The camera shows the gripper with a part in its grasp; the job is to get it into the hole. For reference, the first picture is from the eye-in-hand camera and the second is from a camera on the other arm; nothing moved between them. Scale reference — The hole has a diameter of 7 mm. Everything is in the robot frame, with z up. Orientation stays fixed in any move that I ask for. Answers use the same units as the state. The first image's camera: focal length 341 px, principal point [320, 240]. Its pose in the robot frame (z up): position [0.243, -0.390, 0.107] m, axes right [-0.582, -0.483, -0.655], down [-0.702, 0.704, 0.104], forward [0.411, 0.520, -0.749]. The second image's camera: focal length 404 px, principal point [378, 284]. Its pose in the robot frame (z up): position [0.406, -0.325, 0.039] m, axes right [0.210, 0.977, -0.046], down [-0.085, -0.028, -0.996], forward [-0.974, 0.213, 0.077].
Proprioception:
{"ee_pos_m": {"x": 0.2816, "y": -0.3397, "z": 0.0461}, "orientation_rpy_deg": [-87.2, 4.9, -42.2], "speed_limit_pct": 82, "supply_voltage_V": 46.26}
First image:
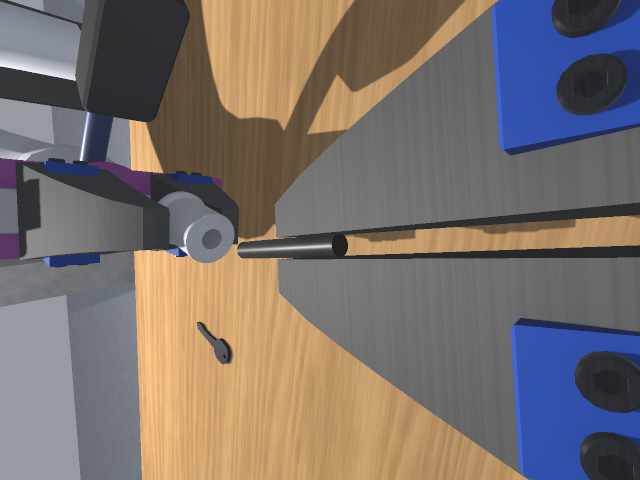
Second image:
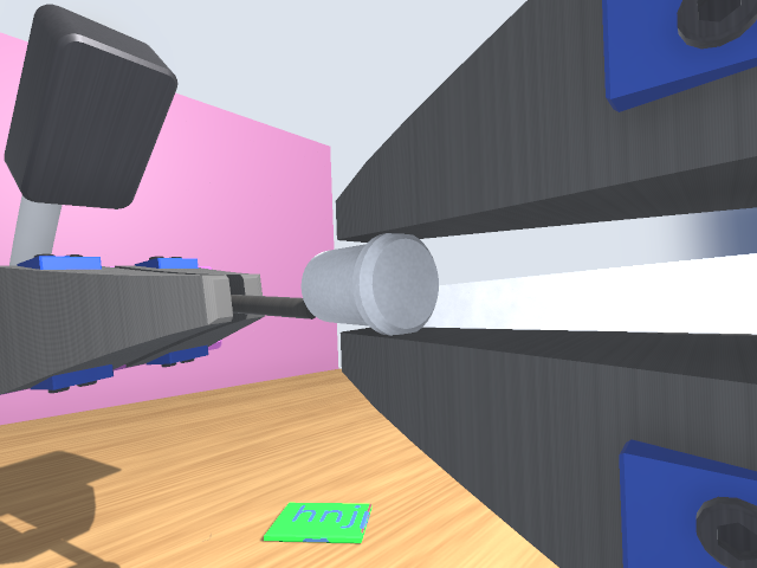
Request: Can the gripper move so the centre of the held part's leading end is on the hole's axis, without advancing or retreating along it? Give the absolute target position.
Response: {"x": 0.2822, "y": -0.3400, "z": 0.0517}
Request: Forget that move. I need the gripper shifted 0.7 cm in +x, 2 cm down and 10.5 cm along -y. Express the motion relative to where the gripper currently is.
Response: {"x": 0.0070, "y": -0.1050, "z": -0.0200}
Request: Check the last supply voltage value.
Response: 46.26 V
